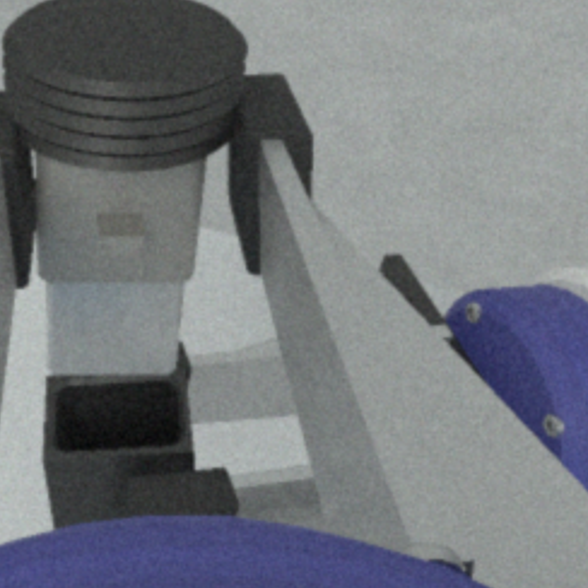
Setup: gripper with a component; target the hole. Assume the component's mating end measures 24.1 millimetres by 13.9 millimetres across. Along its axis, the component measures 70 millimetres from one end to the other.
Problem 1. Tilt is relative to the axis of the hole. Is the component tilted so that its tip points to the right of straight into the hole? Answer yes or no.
no

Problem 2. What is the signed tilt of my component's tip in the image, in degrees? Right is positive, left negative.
-6°

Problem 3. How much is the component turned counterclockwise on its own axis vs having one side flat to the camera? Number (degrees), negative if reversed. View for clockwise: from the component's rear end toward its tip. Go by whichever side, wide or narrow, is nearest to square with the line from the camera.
4

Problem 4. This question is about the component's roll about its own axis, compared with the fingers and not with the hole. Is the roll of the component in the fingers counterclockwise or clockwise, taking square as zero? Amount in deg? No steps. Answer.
counterclockwise, 1°

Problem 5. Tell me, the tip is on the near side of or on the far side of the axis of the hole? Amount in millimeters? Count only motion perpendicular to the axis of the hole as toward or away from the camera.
near side, 11.1 mm

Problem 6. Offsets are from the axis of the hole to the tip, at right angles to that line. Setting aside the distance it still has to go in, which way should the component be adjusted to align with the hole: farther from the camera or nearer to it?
Farther

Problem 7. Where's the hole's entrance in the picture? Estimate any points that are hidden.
(116, 411)

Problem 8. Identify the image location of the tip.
(110, 347)

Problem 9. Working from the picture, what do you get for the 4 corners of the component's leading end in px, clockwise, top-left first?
(50, 321), (166, 320), (173, 374), (49, 375)

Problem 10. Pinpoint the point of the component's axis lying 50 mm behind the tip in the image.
(120, 135)

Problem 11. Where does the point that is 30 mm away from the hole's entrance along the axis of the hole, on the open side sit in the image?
(108, 316)

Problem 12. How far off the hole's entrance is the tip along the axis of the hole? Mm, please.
33.6 mm

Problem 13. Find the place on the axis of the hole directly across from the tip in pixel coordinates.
(106, 304)

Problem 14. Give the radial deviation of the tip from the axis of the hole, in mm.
11.1 mm
